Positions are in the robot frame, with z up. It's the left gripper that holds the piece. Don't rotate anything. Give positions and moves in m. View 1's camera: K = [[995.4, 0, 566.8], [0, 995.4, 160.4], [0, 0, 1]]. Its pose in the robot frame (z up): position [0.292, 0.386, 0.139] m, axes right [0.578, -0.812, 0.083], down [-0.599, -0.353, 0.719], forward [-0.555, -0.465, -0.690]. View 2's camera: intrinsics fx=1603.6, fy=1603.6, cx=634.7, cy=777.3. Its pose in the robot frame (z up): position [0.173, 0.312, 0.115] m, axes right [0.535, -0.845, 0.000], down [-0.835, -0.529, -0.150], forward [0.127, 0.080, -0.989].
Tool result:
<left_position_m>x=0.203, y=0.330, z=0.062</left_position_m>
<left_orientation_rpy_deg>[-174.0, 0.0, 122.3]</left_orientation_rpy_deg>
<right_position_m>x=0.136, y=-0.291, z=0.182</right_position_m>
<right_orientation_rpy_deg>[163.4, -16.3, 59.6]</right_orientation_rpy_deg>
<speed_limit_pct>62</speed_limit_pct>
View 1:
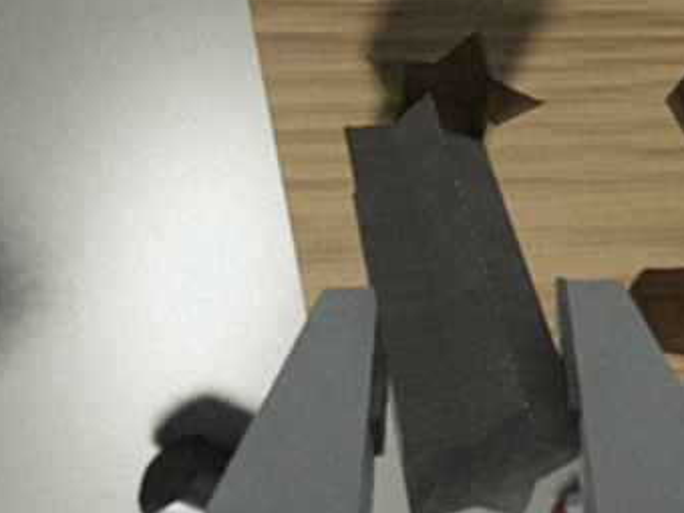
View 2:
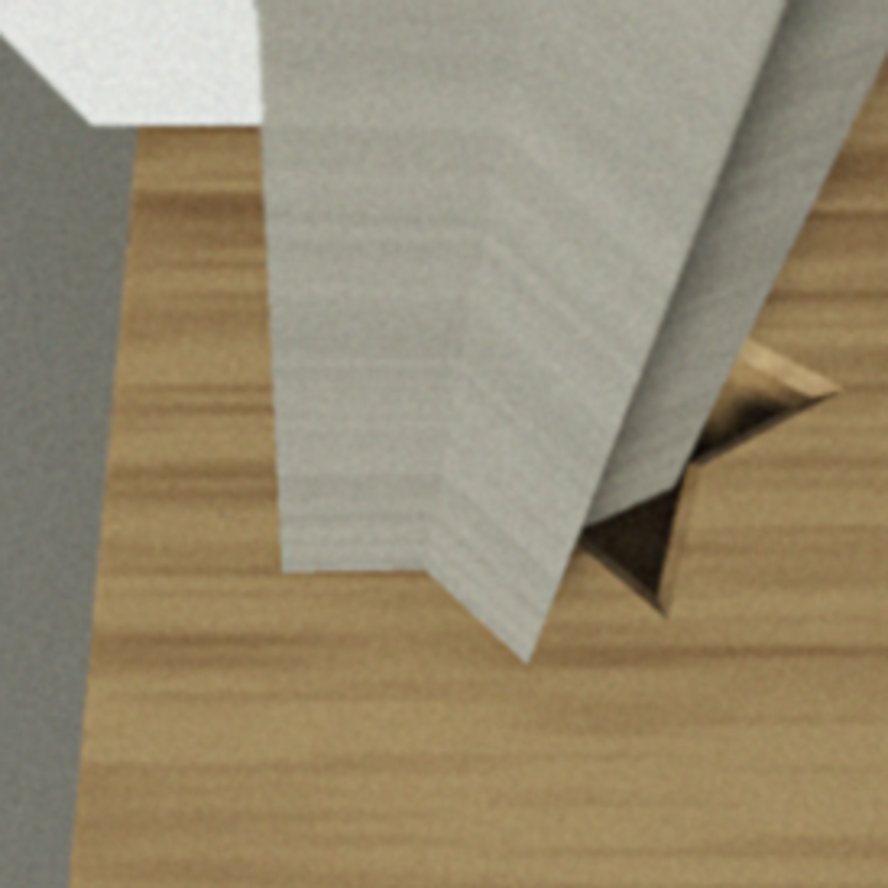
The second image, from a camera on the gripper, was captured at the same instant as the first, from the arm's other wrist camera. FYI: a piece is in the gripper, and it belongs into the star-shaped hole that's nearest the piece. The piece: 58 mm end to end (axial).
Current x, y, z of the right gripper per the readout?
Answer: x=0.136, y=-0.291, z=0.182
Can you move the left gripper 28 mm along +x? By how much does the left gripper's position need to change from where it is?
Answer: x=0.028, y=0.000, z=0.000
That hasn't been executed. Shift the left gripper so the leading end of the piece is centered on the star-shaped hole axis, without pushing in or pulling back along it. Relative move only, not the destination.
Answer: x=0.009, y=-0.002, z=-0.001
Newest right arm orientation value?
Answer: [163.4, -16.3, 59.6]
